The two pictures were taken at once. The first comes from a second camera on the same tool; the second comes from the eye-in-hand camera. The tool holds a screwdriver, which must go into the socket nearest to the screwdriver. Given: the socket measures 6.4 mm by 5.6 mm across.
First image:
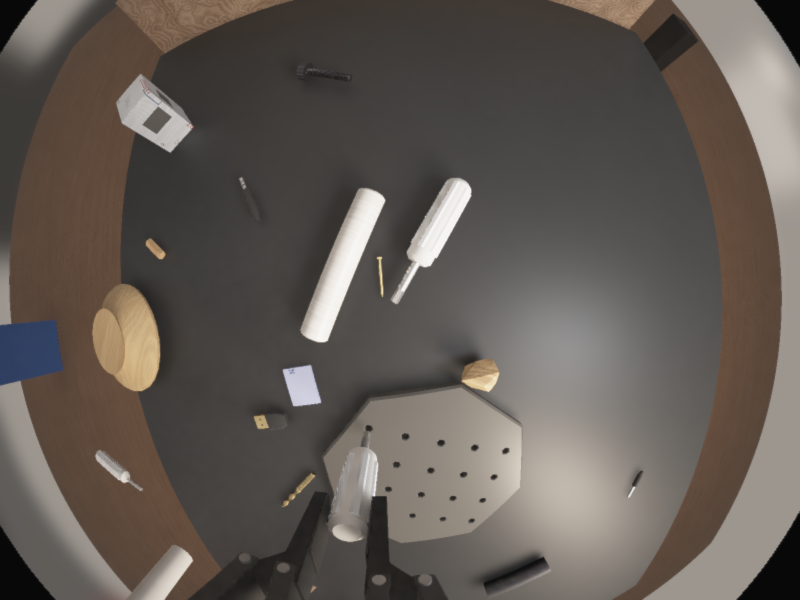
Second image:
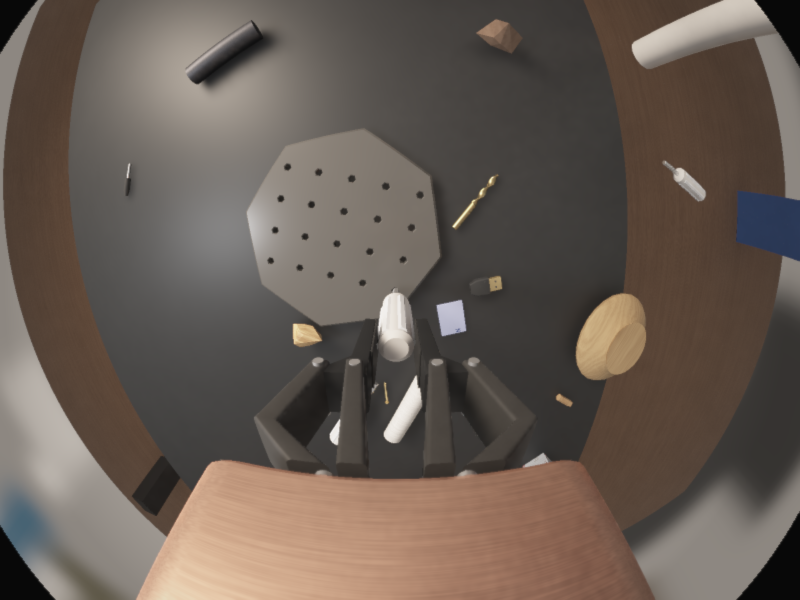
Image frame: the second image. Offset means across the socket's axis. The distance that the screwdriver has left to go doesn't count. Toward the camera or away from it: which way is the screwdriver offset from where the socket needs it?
Toward
